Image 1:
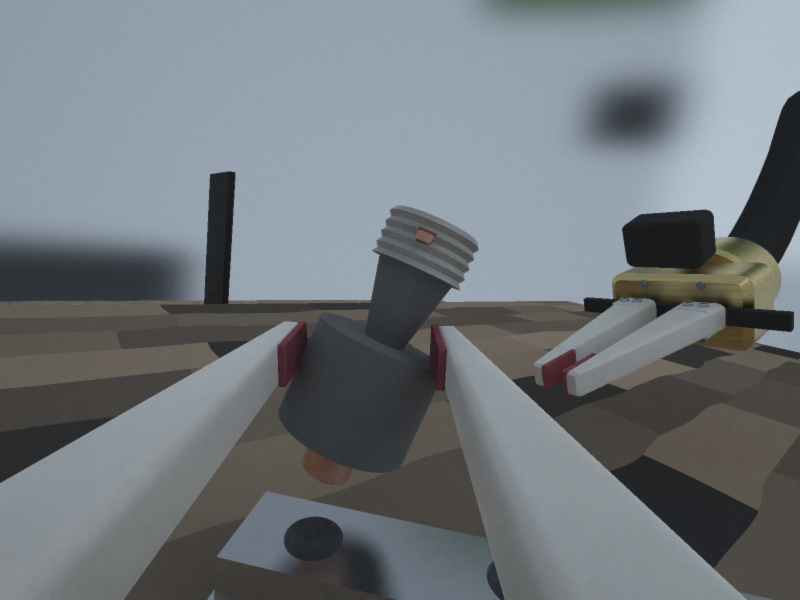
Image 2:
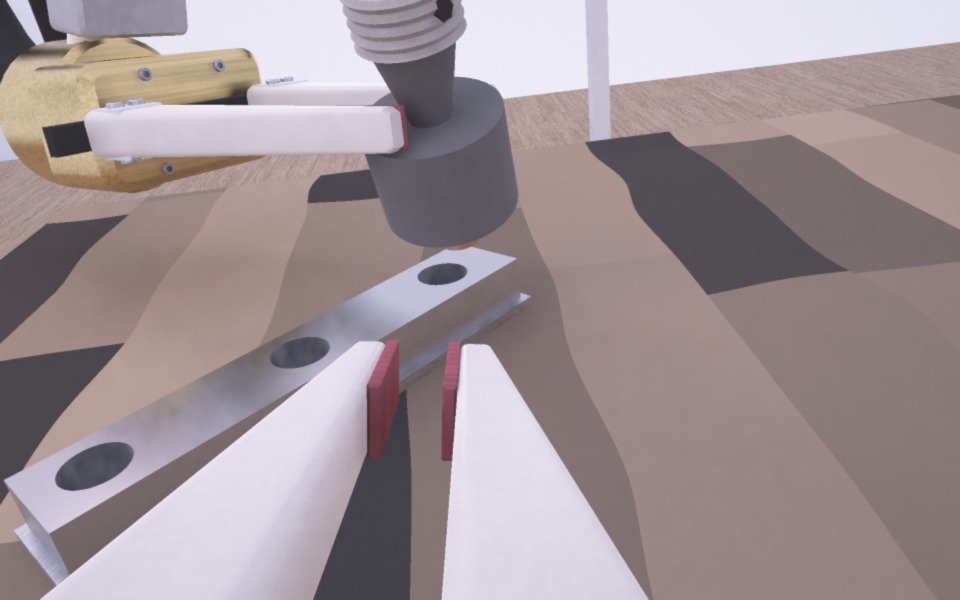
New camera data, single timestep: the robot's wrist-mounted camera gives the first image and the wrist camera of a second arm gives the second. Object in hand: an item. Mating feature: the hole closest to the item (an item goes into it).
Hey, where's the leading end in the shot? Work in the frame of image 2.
(460, 234)
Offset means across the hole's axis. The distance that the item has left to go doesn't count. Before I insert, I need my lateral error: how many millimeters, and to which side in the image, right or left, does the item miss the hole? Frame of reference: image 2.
8.3 mm, right
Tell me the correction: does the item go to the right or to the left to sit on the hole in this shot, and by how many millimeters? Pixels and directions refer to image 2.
To the left, 8.3 millimeters
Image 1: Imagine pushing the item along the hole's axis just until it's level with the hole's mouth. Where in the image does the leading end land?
(320, 514)
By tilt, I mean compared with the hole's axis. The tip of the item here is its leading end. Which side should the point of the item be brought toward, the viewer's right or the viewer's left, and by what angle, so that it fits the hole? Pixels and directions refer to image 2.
The viewer's left, 5.5°
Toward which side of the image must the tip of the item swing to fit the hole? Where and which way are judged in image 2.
Left
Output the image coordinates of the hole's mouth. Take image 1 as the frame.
(313, 537)
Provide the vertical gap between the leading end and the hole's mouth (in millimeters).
17.3 mm
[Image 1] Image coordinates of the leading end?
(325, 469)
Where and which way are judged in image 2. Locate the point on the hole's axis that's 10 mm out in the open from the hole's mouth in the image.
(438, 249)
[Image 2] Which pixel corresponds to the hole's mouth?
(442, 273)
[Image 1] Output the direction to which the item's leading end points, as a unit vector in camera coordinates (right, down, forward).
[-0.41, 0.91, 0.03]
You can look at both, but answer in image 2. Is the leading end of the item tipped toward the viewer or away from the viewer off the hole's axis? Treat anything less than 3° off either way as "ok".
away
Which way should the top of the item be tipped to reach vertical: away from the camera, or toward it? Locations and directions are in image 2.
away
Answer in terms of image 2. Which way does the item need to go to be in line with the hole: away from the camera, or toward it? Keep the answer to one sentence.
It needs to go away from the camera.
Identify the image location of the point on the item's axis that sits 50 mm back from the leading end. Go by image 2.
(429, 112)
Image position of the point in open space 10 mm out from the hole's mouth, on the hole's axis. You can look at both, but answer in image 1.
(316, 509)
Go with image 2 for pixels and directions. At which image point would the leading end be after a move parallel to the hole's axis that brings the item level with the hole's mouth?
(465, 278)
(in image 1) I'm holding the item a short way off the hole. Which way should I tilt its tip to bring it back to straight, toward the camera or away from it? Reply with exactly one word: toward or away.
away
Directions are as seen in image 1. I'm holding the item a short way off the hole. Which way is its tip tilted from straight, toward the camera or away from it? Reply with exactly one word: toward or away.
toward
